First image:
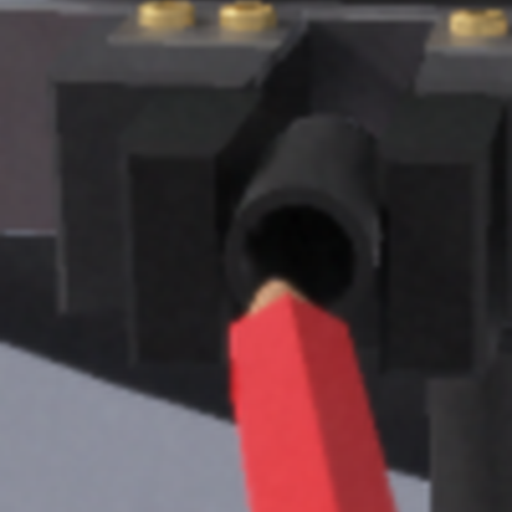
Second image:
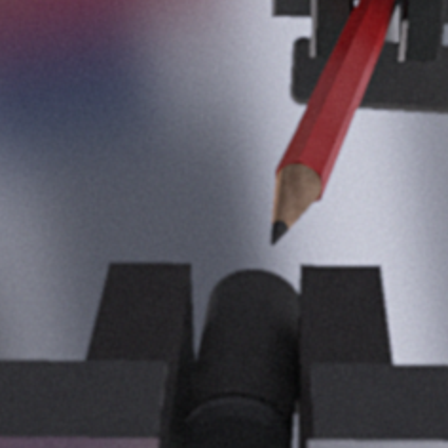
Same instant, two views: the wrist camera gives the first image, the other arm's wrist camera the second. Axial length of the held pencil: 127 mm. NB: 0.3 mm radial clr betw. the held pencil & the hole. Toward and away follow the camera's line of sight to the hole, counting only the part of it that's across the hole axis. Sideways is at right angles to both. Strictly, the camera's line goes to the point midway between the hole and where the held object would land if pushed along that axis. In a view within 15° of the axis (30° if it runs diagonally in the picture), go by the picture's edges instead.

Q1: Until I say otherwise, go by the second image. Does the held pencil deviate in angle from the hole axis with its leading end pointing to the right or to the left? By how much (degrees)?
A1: left, 9°
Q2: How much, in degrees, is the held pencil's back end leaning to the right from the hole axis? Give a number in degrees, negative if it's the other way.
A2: 9
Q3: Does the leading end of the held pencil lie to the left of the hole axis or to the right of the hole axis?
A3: right
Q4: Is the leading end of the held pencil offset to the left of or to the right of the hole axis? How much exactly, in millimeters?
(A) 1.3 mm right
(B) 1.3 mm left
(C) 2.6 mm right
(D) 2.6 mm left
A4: A
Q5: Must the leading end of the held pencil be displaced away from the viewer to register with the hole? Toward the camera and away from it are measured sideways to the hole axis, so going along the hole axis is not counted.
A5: no
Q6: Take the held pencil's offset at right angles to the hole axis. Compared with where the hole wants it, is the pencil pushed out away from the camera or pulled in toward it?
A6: Pushed out
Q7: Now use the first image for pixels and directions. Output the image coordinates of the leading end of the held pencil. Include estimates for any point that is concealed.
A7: (273,282)
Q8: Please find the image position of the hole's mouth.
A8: (298,261)
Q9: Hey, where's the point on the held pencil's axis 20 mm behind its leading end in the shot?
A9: (289,359)
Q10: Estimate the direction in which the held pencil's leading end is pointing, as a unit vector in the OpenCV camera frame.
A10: [-0.13, -0.44, 0.89]
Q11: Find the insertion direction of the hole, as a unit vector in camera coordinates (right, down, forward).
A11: [0.02, -0.44, 0.90]
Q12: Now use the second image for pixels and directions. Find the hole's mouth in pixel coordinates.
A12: (255,309)
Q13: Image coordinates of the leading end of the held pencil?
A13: (272,243)
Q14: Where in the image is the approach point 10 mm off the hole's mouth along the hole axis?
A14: (260,269)
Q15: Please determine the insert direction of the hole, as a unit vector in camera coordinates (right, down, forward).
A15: [-0.05, 0.58, -0.82]
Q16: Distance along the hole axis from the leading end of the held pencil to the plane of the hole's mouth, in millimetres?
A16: 26.6 mm
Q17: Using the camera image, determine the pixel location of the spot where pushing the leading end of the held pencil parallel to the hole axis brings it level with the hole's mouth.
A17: (260,343)
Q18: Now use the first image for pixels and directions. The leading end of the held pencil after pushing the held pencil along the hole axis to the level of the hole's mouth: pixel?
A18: (305,197)
